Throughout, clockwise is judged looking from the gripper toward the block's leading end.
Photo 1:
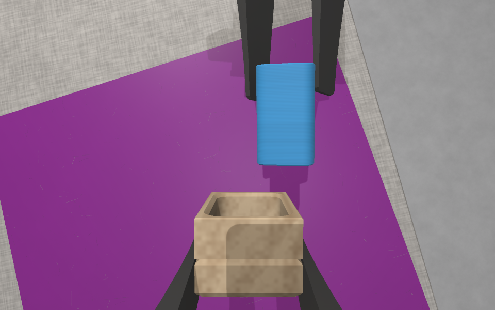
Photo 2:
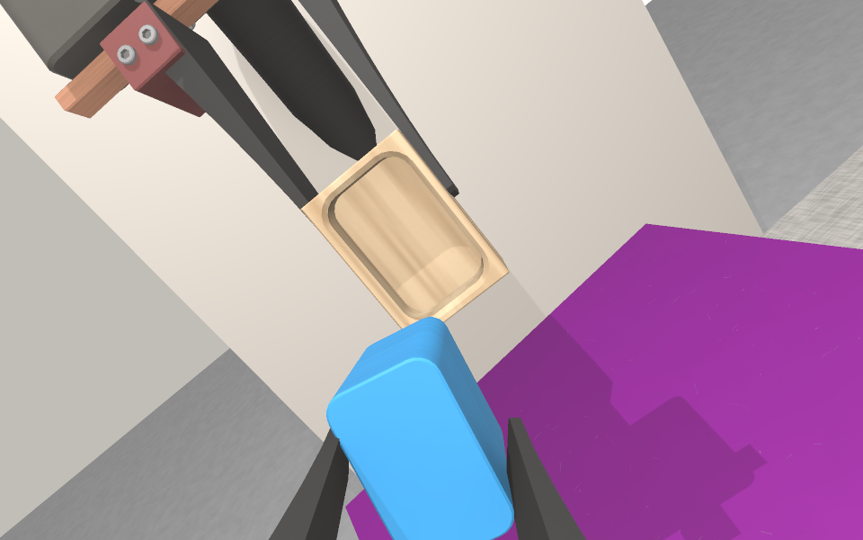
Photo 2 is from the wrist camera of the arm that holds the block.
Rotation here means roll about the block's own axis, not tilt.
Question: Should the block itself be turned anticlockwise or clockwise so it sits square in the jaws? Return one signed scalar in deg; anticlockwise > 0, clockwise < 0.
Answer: -27.9

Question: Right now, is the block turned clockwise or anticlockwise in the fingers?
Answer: anticlockwise
